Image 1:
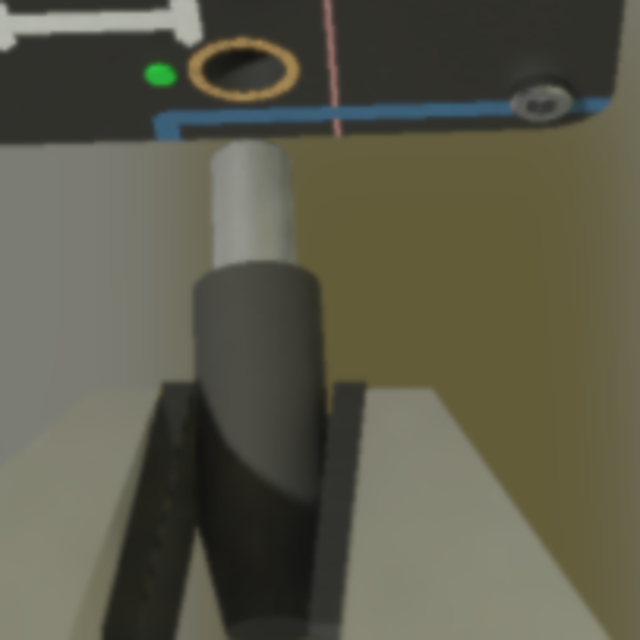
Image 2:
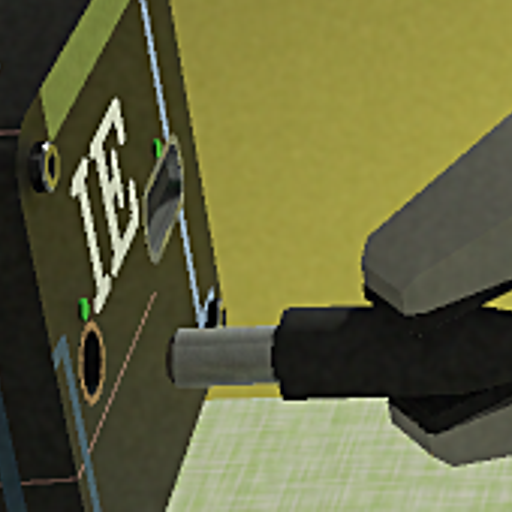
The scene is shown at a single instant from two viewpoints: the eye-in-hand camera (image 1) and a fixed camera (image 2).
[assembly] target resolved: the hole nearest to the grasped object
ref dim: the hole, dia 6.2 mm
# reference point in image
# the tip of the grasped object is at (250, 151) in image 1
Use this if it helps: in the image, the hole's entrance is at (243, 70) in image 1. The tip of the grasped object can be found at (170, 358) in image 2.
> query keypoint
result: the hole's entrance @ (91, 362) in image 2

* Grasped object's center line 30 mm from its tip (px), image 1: (267, 556)
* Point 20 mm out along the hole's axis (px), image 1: (240, 318)
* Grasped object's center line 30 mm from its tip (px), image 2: (484, 346)
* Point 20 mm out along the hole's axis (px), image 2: (300, 347)
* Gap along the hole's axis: 7.3 mm
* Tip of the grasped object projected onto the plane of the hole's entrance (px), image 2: (94, 364)
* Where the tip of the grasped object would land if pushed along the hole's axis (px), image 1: (251, 64)
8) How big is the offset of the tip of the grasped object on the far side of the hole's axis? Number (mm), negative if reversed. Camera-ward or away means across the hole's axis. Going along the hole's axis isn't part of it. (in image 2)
0.9
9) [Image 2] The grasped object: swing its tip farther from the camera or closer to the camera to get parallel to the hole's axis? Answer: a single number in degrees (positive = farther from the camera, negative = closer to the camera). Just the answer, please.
1
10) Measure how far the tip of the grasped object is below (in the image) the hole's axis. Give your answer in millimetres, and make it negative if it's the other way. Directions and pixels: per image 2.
0.1
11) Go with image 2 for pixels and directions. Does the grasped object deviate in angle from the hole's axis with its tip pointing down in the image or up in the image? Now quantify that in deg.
Up, 2°
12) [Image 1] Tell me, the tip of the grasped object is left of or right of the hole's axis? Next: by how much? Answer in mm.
Right, 0.6 mm
